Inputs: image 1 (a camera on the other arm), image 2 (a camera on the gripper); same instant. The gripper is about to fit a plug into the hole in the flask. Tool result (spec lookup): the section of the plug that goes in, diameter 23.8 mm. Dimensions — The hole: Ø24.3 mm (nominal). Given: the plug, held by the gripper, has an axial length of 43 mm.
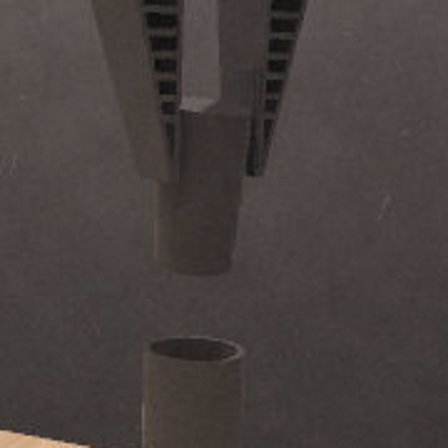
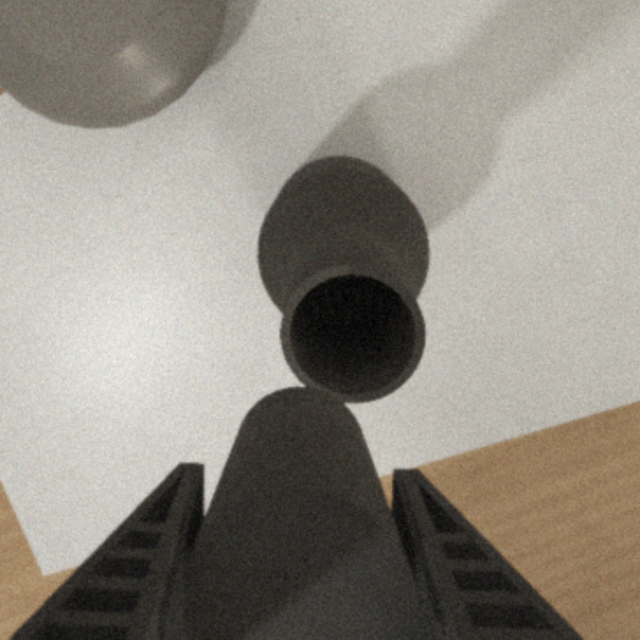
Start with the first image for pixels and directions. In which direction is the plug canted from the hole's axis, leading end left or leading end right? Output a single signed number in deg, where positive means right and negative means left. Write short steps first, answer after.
Leading end at (193, 264)
30 mm back along its center line: (201, 155)
If it were straight, that would be at (196, 153)
The difference has a component of 4.9 px right
At about 3.71 px/mm, that's 4.9 / 3.71 = 1.3 mm
Its tail end leans asin(1.3 / 30) = 2° that way, so its leading end points left
Answer: -2

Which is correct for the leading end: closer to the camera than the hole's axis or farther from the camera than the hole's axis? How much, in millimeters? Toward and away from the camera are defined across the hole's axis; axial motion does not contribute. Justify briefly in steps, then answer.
The first image: leading end at (193, 264), hole at (194, 348)
The second image: leading end at (300, 450), hole at (352, 335)
Let g be the gap along the axis, d the offset away from the first image's camera, and s the offset to the right in the first image
s ≈ -1.1 mm
In the first image it looks 23.7 mm out along the axis: 0.97 g + 0.26 d = 23.7
In the second image it looks -11.0 mm across the axis (right is positive): -0.71 d - 0.7 s = -11.0
Solving: g = 20.0 mm, d = 16.6 mm
Answer: Farther, 16.6 mm

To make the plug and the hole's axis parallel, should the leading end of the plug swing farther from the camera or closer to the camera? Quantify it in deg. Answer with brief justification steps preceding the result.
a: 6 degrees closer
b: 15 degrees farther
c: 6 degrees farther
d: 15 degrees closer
If it were straight, the plug would be seen about 80° from end-on
It's seen about 74° from end-on
Its tail end leans 80 - 74 = 6° closer to the camera, so its leading end points farther from the camera
Answer: a
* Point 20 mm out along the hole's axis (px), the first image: (196, 276)
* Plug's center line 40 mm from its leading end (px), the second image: (298, 589)
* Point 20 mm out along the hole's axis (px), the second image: (356, 374)
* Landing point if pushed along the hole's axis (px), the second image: (304, 400)
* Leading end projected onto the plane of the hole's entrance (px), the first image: (191, 334)

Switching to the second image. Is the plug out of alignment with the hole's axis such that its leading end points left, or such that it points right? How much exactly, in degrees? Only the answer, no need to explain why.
Left, 2 degrees

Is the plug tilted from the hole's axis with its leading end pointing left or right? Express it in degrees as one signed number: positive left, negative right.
2
